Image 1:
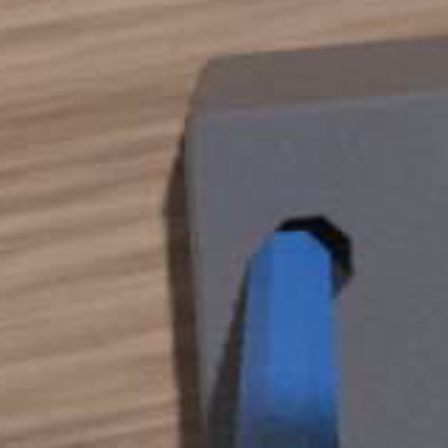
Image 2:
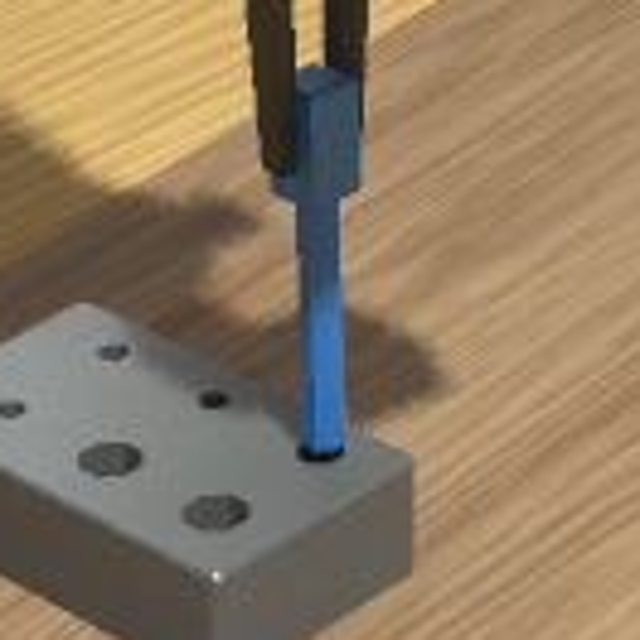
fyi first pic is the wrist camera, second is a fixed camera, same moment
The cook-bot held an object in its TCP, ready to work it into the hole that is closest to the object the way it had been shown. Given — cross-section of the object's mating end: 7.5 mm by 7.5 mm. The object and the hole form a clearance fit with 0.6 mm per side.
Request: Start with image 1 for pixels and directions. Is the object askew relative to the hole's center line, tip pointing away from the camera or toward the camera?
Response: Toward

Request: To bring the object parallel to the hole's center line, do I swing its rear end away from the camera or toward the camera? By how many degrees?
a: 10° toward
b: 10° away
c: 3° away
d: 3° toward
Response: d

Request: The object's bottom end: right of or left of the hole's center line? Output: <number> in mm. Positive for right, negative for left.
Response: -1.6

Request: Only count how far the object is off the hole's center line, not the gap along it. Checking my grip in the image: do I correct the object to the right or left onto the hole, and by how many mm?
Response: Right, 1.6 mm
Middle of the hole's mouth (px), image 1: (306, 263)
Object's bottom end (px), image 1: (290, 270)
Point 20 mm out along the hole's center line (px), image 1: (313, 353)
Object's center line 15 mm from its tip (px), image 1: (288, 348)
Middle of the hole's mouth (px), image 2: (319, 451)
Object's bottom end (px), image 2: (325, 441)
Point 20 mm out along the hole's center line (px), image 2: (318, 357)
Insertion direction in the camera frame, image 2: [0.08, 0.73, 0.67]
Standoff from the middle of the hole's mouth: 1.4 mm
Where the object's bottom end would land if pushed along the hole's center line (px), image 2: (325, 447)
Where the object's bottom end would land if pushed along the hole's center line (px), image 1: (290, 265)

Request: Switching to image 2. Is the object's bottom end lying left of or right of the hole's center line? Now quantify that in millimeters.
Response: Right, 1.2 mm

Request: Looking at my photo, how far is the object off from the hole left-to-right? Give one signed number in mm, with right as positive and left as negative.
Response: +1.2 mm
